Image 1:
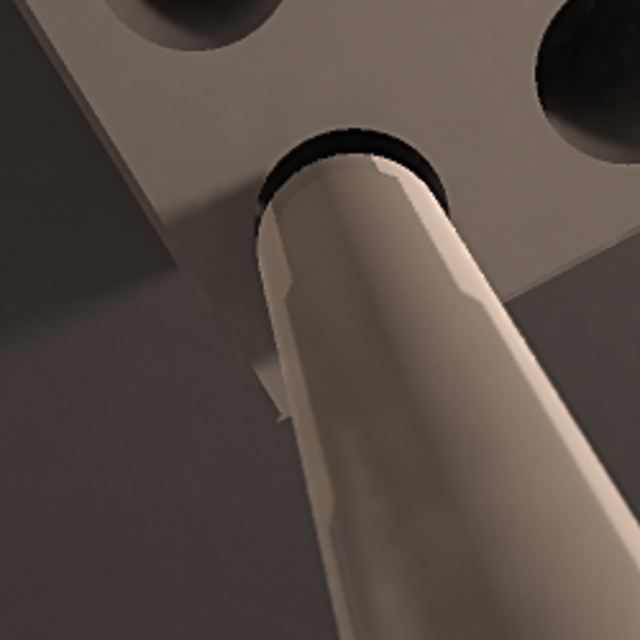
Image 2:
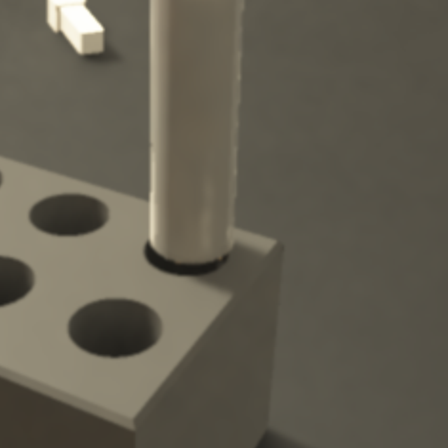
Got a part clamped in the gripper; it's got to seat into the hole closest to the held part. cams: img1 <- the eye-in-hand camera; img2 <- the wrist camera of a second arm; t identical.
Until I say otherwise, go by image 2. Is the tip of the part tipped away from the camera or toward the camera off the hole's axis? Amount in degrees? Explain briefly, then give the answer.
If it were straight, the part would be seen about 56° from end-on
It's seen about 58° from end-on
Its tail end leans 58 - 56 = 2° away from the camera, so its tip points toward the camera
Final answer: 2° toward
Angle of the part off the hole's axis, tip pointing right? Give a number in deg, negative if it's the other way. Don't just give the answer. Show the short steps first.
Tip at (191, 243)
50 mm back along its center line: (196, 48)
If it were straight, that would be at (200, 51)
The difference has a component of 4.1 px left
At about 4.56 px/mm, that's 4.1 / 4.56 = 0.9 mm
Its tail end leans asin(0.9 / 50) = 1° that way, so its tip points right
Final answer: +1
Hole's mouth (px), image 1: (351, 222)
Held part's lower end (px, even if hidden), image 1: (350, 241)
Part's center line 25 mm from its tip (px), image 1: (391, 342)
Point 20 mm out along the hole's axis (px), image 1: (374, 295)
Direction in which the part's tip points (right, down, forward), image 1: [-0.04, -0.24, 0.97]
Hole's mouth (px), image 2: (186, 251)
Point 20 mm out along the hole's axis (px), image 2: (188, 179)
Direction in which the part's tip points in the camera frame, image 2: [-0.01, 0.91, 0.42]
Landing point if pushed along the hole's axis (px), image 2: (191, 250)
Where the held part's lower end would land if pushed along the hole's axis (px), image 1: (348, 234)
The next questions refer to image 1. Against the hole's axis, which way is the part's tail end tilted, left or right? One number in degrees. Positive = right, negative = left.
+2
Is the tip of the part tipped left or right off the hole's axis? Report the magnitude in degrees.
2° left
